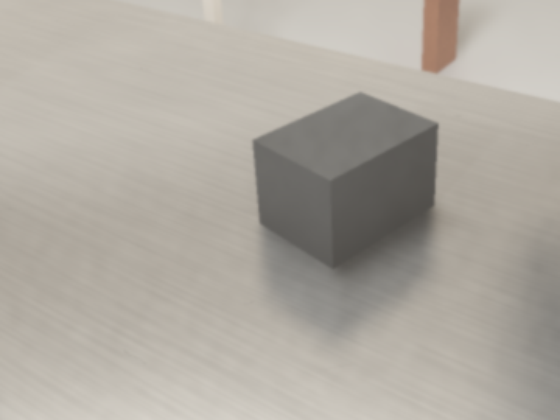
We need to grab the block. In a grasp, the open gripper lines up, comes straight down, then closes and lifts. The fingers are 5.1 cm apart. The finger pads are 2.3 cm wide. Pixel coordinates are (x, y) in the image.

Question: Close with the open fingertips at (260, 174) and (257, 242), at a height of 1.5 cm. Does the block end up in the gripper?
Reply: No
